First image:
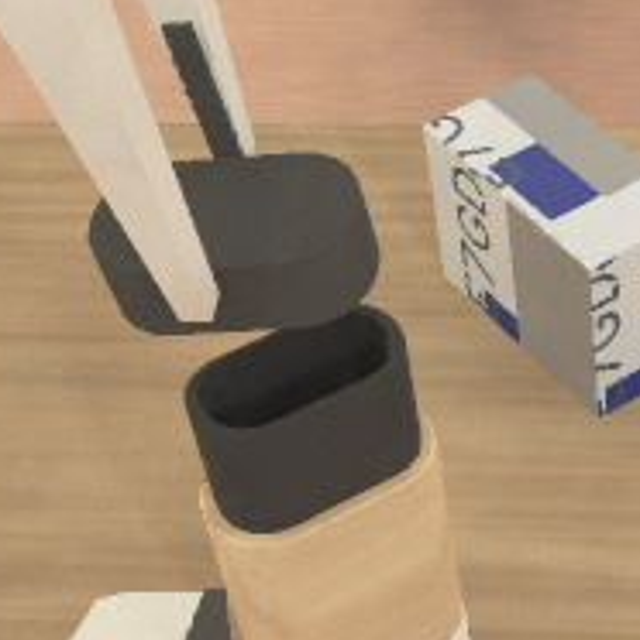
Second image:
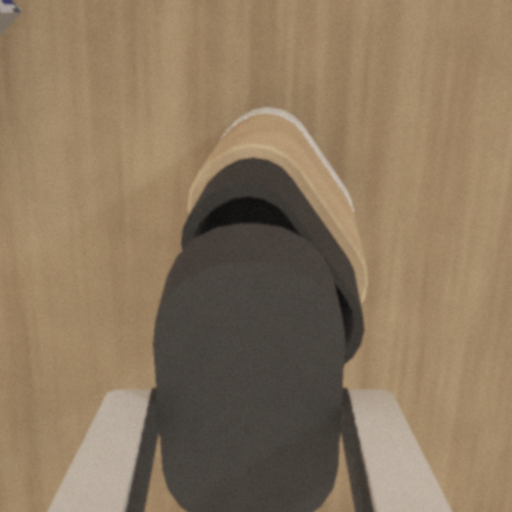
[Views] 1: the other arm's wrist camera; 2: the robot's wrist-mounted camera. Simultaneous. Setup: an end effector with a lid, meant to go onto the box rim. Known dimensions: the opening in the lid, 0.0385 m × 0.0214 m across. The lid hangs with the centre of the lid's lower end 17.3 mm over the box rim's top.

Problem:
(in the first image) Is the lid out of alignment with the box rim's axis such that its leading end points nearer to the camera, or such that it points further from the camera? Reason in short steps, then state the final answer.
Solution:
Leading end at (249, 276)
10 mm back along its center line: (230, 229)
If it were straight, that would be at (236, 226)
The difference has a component of 1.3 px nearer to the camera
At about 4.24 px/mm, that's 1.3 / 4.24 = 0.3 mm
Its back end leans asin(0.3 / 10) = 2° that way, so its leading end points further from the camera
Answer: further
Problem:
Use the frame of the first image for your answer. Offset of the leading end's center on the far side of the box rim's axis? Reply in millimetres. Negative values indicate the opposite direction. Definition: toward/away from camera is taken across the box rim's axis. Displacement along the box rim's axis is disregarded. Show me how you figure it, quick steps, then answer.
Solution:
The first image: leading end at (249, 276), box rim at (295, 368)
The second image: leading end at (250, 357), box rim at (274, 287)
Let g be the gap along the axis, d the offset away from the first image's camera, and s the offset to the right in the first image
s ≈ -3.7 mm
In the first image it looks 15.4 mm out along the axis: 0.72 g + 0.69 d + 0.01 s = 15.4
In the second image it looks -2.3 mm across the axis (right is positive): -0.91 d - 0.41 s = -2.3
Solving: g = 17.4 mm, d = 4.2 mm
Answer: 4.2
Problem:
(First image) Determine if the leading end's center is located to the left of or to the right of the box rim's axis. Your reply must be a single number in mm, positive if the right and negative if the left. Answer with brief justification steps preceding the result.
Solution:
Leading end at (249, 276), box rim at (295, 368)
Gap along the axis ≈ 17.3 mm
Pushed straight on, it lands at (269, 355)
Its miss has a component of 23.1 px to the left
Scale that way ≈ 6.32 px/mm
Offset = 23.1 / 6.32 = 3.7 mm
Answer: -3.7
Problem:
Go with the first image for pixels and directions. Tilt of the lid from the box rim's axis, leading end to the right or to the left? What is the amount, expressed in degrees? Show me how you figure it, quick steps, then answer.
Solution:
Leading end at (249, 276)
10 mm back along its center line: (230, 229)
If it were straight, that would be at (236, 226)
The difference has a component of 6.5 px to the left
At about 6.78 px/mm, that's 6.5 / 6.78 = 1.0 mm
Its back end leans asin(1.0 / 10) = 6° that way, so its leading end points to the right
Answer: right, 6°
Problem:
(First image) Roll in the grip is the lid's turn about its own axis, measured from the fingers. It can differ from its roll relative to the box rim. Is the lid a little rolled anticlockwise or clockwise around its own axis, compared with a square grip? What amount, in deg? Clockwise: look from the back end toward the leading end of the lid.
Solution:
0°
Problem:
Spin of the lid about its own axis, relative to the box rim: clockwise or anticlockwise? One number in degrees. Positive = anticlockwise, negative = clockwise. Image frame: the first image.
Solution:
-36
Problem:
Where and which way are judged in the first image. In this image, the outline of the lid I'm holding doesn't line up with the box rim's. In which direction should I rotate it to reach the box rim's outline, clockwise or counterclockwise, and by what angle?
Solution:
Counterclockwise, 36°.
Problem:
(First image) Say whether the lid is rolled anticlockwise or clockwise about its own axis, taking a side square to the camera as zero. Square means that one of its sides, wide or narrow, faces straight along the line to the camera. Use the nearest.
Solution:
clockwise
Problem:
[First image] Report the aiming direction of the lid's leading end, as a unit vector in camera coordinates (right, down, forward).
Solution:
[0.13, 0.62, 0.77]
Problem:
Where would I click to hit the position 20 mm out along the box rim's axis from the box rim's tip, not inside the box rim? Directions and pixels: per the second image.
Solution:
(268, 334)
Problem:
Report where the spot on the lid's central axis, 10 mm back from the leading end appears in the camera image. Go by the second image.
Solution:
(249, 393)
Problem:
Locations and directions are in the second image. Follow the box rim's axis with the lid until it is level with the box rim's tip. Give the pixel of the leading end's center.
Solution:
(257, 314)
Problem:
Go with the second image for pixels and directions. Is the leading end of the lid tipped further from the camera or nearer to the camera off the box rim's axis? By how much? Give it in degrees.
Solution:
nearer, 4°
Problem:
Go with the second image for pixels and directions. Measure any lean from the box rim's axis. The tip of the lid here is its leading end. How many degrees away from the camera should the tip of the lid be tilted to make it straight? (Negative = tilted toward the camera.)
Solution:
4°
